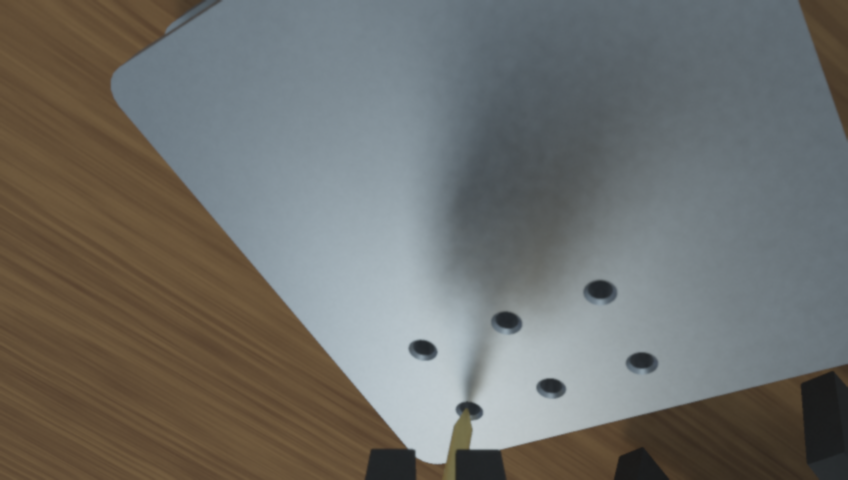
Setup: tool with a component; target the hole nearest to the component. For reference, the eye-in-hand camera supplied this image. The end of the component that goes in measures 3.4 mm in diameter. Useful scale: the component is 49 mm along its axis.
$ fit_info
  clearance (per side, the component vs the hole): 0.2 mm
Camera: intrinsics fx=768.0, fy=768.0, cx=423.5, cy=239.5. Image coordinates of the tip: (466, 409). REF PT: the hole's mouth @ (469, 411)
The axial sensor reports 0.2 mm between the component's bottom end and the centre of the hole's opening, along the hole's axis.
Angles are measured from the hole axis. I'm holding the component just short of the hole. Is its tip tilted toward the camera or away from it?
Away from the camera.

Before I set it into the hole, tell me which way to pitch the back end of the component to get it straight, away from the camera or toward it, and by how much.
Away from the camera by 9°
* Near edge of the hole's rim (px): (470, 404)
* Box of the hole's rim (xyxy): [458, 403, 479, 418]
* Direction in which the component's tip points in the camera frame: [0.17, -0.45, 0.87]
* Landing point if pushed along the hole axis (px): (466, 408)
